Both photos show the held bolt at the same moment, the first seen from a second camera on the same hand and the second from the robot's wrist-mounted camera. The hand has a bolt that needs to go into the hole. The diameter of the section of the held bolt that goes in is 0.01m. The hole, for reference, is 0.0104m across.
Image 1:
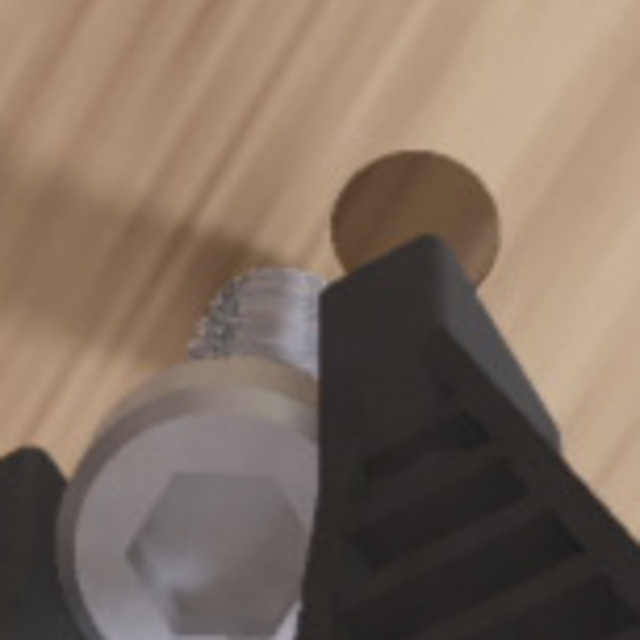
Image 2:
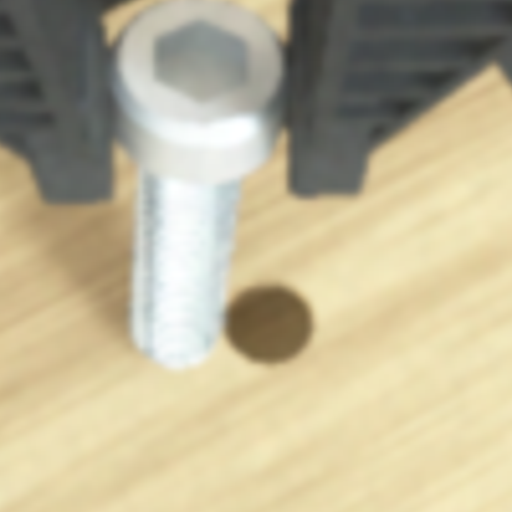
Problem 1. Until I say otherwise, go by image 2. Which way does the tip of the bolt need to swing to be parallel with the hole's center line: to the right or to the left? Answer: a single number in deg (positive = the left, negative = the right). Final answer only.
-2
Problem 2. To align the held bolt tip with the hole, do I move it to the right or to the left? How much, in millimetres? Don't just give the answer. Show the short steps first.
Tip at (175, 329), hole at (268, 321)
Gap along the axis ≈ 1.7 mm
Pushed straight in, it lands at (175, 334)
Its miss has a component of 91.7 px to the left
Scale that way ≈ 9.05 px/mm
Offset = 91.7 / 9.05 = 10.1 mm
=> 10.1 mm right
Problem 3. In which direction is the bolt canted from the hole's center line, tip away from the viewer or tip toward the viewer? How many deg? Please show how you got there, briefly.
If it were straight, the bolt would be seen about 22° from end-on
It's seen about 29° from end-on
Its back end leans 29 - 22 = 7° away from the viewer, so its tip points toward the viewer
=> 7° toward
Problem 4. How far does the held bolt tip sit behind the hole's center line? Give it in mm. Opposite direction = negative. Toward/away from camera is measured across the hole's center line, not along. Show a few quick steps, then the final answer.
Image 2: tip at (175, 329), hole at (268, 321)
Image 1: tip at (280, 343), hole at (414, 233)
Let g be the gap along the axis, d the offset away from image 2's camera, and s the offset to the right in image 2
s ≈ -10.1 mm
In image 2 it looks -2.3 mm out along the axis: 0.38 g + 0.92 d + 0.07 s = -2.3
In image 1 it looks 6.3 mm out along the axis: 0.3 g - 0.88 d - 0.36 s = 6.3
Solving: g = 1.7 mm, d = -2.4 mm
=> -2.4
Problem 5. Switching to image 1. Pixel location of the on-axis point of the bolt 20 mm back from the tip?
(259, 421)
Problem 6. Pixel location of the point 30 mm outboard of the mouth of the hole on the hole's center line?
(422, 415)
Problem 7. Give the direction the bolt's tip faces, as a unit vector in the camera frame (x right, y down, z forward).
[0.02, -0.30, 0.95]
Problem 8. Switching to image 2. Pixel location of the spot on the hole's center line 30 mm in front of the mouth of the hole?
(286, 199)
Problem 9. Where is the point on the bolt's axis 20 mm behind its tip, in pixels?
(184, 229)
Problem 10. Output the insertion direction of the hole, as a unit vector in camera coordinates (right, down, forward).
[-0.03, 0.30, 0.95]
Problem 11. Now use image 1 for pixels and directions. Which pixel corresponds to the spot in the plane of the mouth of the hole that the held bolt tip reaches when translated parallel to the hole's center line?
(280, 334)
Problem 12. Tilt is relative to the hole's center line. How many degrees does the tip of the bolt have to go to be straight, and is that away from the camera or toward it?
8°, toward the camera
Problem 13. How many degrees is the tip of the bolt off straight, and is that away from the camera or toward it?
8°, away from the camera
